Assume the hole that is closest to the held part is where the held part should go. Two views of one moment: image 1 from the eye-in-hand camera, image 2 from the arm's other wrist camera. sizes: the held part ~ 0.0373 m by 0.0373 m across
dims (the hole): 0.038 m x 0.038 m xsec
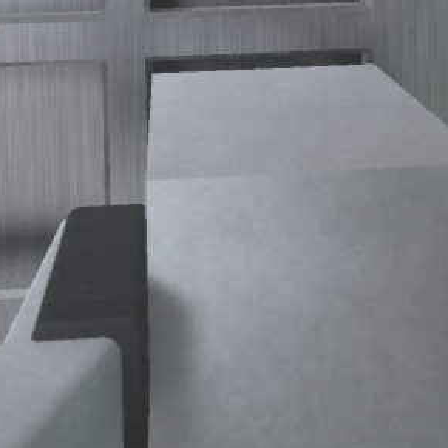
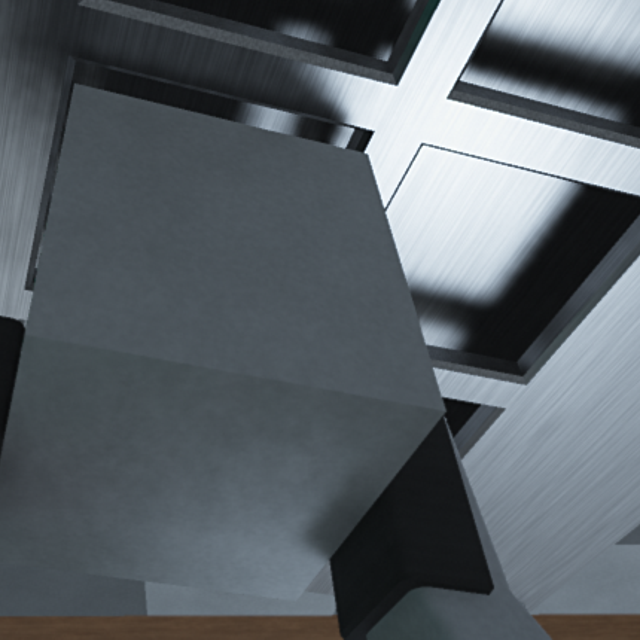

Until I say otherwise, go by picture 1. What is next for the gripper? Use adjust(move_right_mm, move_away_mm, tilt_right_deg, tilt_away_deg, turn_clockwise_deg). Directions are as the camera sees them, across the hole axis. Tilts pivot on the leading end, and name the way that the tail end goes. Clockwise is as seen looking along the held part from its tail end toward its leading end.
adjust(0.1, -0.3, 0, 0, 0)
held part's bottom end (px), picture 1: [267, 180]
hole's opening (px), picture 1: [263, 167]
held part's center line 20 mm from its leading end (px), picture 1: [289, 243]
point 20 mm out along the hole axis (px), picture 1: [283, 224]
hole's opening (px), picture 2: [184, 216]
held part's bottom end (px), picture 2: [185, 235]
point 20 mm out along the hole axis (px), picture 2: [185, 317]
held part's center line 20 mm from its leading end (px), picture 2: [186, 341]
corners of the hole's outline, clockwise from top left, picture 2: [74, 64], [365, 135], [267, 331], [31, 286]
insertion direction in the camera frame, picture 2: [0.00, -0.69, 0.73]
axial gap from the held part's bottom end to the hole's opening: 0.44 cm
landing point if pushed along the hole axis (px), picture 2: [185, 215]
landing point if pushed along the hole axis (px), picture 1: [263, 169]
